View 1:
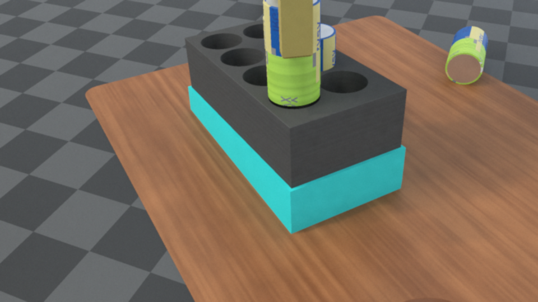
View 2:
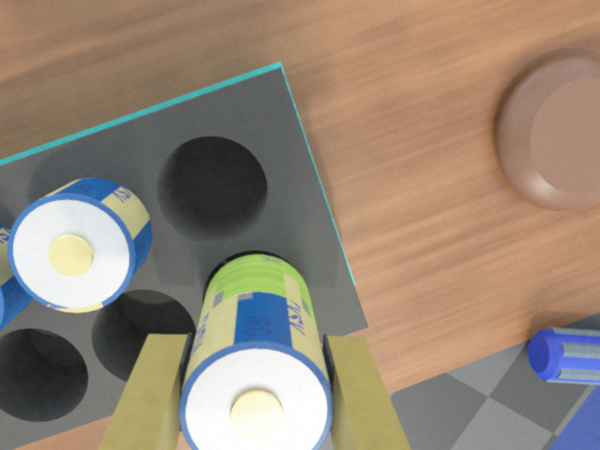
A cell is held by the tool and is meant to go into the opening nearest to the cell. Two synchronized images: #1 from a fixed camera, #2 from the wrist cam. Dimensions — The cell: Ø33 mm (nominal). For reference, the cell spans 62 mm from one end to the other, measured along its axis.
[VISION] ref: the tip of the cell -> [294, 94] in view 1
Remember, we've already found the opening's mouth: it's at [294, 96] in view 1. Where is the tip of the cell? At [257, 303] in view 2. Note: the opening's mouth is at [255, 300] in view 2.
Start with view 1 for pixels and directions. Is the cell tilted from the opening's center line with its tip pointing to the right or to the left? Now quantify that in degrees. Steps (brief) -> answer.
Tip at [294, 94]
20 mm back along its center line: [293, 65]
If it were straight, that would be at [293, 65]
The difference has a component of 0.0 px to the left
At about 1.63 px/mm, that's 0.0 / 1.63 = 0.0 mm
Its tail end leans asin(0.0 / 20) = 0° that way
Answer: 0°
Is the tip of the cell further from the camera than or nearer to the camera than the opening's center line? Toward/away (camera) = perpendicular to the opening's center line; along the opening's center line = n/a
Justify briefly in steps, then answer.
View 1: tip at [294, 94], opening at [294, 96]
View 2: tip at [257, 303], opening at [255, 300]
Let g be the gap along the axis, d the offset away from view 1's camera, and s the offset to the right in view 1
s ≈ -0.2 mm
In view 1 it looks 1.5 mm out along the axis: 0.88 g + 0.47 d = 1.5
In view 2 it looks 0.9 mm across the axis (right is positive): -0.99 d + 0.16 s = 0.9
Solving: g = 2.2 mm, d = -0.9 mm
Answer: nearer
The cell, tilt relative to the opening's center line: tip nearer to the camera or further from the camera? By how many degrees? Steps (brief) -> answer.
Tip at [294, 94]
20 mm back along its center line: [293, 65]
If it were straight, that would be at [293, 65]
The difference has a component of 0.0 px further from the camera
At about 0.69 px/mm, that's 0.0 / 0.69 = 0.0 mm
Its tail end leans asin(0.0 / 20) = 0° that way
Answer: 0°
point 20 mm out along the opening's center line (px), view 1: [293, 67]
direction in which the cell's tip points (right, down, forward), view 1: [0.05, 0.83, 0.56]
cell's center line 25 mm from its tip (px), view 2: [257, 338]
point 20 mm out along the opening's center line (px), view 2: [254, 326]
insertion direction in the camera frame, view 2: [-0.07, -0.25, 0.97]
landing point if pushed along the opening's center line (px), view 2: [257, 301]
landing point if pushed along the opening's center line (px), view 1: [294, 97]
